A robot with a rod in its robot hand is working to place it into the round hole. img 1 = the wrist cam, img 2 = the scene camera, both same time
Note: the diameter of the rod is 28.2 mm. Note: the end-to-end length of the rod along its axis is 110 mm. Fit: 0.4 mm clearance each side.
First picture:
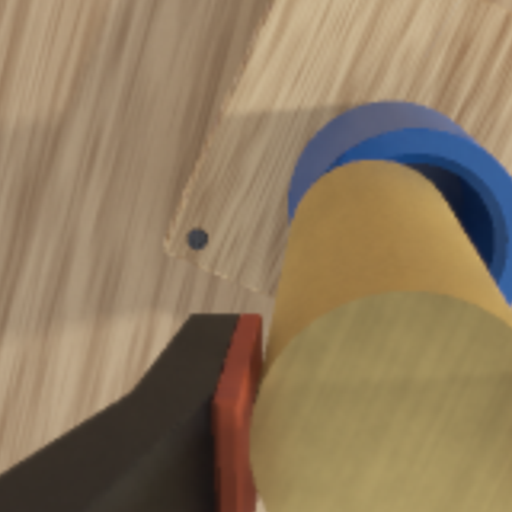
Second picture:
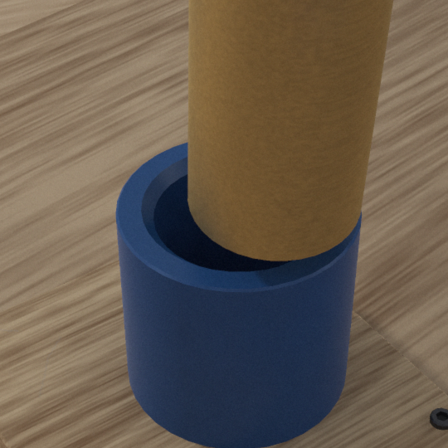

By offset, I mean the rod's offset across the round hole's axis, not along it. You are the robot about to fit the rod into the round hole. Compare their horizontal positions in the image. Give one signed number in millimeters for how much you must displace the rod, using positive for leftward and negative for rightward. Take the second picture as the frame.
+5.9 mm
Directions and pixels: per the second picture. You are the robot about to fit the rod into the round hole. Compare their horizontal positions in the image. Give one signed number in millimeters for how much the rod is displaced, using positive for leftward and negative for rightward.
-5.9 mm
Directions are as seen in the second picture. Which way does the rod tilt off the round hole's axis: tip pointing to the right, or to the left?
left
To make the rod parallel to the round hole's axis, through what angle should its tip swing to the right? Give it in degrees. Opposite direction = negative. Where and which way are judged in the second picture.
1.7
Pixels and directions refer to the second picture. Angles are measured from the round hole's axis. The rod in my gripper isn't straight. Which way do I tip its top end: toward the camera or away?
Away from the camera.
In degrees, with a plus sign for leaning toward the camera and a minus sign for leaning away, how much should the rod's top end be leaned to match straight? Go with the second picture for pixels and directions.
-5.1°
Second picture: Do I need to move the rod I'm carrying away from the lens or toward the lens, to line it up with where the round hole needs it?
I need to move it away from the lens.
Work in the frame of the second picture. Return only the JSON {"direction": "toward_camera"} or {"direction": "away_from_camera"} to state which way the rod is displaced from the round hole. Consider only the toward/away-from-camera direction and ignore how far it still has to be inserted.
{"direction": "toward_camera"}
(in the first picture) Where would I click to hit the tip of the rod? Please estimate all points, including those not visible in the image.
(372, 242)
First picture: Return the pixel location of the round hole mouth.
(415, 246)
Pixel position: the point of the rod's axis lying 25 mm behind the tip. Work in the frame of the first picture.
(377, 270)
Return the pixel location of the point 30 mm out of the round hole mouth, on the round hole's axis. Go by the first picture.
(440, 291)
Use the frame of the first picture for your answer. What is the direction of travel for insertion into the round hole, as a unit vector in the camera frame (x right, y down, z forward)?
[-0.07, -0.31, 0.95]
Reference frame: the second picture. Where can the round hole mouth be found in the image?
(238, 206)
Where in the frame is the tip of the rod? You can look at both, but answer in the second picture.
(274, 197)
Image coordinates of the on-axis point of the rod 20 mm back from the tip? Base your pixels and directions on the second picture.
(282, 101)
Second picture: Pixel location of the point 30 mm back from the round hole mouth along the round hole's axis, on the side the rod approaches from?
(240, 54)
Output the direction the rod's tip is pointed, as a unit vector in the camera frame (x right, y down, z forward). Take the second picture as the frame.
[-0.03, 0.69, 0.72]
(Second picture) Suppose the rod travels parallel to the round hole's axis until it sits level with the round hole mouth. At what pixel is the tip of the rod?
(273, 230)
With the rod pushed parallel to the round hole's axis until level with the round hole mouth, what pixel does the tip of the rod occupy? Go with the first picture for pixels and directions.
(369, 233)
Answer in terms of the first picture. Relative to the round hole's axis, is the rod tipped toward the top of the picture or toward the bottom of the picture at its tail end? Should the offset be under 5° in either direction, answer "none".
none
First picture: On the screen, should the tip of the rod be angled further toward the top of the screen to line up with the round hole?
Yes
